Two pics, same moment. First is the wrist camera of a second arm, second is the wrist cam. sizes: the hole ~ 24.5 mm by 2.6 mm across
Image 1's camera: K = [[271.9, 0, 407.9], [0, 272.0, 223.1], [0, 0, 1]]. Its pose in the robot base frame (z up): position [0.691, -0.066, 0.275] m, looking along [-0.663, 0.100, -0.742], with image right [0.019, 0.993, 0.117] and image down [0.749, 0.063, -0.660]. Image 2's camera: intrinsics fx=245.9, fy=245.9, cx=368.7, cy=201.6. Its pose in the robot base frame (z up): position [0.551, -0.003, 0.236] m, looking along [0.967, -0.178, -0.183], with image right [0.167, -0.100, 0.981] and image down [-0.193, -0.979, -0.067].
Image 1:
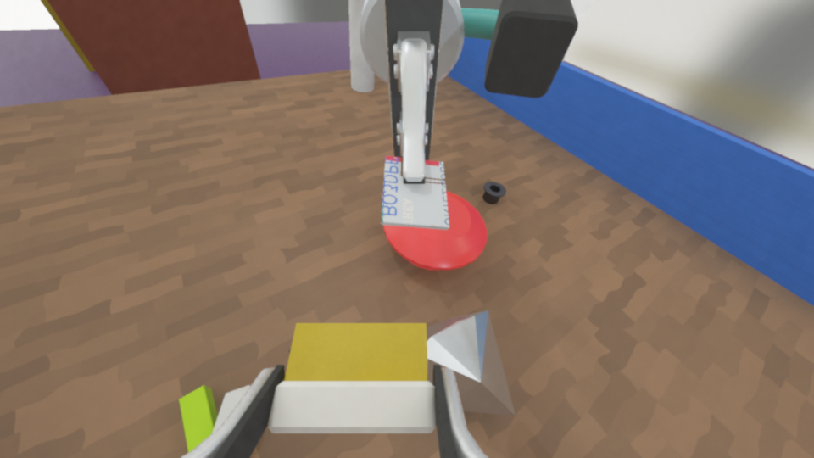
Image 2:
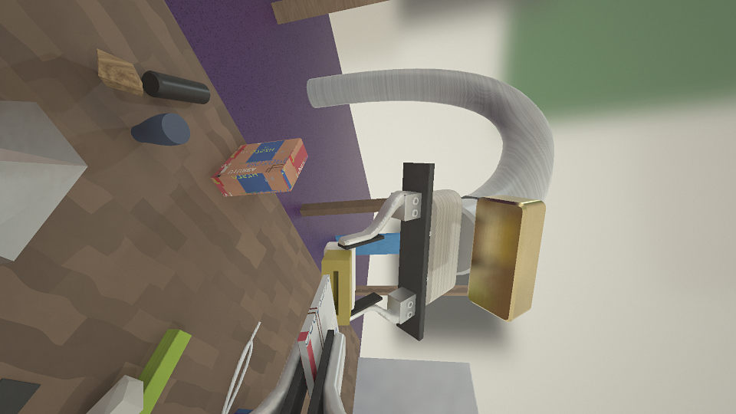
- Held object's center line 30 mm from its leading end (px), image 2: (312, 377)
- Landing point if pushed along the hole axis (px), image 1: (417, 326)
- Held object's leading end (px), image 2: (331, 304)
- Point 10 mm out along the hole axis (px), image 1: (367, 295)
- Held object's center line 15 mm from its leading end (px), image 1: (414, 192)
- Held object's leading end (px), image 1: (415, 226)
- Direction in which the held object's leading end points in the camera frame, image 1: [0.00, 0.85, -0.53]
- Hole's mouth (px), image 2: (335, 293)
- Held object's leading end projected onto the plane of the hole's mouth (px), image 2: (342, 265)
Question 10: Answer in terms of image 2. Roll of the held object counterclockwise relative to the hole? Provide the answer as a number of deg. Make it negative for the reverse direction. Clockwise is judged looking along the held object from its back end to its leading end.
9
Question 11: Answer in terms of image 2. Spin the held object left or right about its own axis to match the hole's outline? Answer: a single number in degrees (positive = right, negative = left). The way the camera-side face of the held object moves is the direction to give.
9
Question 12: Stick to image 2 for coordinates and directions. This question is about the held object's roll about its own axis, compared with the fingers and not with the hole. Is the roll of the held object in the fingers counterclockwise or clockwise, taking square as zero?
Counterclockwise
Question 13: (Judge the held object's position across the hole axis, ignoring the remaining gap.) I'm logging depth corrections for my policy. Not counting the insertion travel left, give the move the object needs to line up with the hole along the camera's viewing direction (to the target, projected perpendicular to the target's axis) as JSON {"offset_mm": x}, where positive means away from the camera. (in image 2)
{"offset_mm": 15.9}
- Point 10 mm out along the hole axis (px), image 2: (332, 305)
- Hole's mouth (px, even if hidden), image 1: (364, 328)
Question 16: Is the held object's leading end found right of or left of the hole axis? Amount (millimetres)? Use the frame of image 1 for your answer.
Right, 15.3 mm
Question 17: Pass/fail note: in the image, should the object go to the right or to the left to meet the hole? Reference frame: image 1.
To the left
